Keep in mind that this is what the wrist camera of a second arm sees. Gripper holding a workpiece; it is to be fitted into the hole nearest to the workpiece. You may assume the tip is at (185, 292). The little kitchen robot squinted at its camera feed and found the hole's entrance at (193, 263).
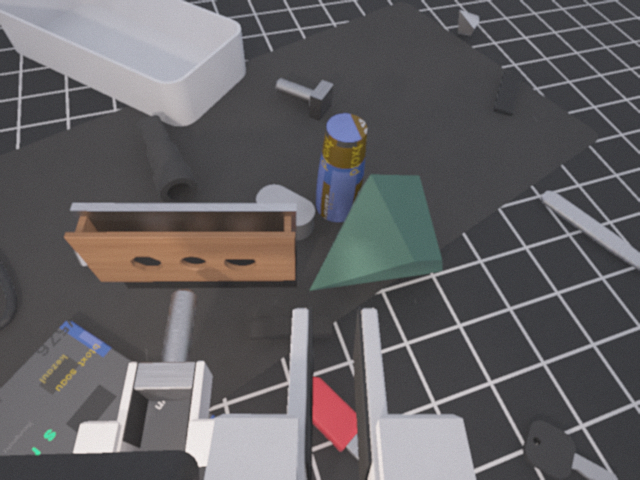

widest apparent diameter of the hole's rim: 25 px
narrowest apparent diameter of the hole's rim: 12 px
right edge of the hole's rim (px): (206, 265)
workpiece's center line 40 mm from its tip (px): (172, 379)
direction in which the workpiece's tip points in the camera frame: [-0.03, -0.84, 0.54]
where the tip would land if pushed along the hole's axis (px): (190, 259)
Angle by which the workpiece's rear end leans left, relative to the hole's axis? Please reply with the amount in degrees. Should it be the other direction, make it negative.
0
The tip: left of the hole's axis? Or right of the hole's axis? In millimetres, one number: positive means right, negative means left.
-2.0
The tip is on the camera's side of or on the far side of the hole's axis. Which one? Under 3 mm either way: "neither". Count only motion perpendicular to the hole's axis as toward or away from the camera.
camera's side
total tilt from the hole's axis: 0°
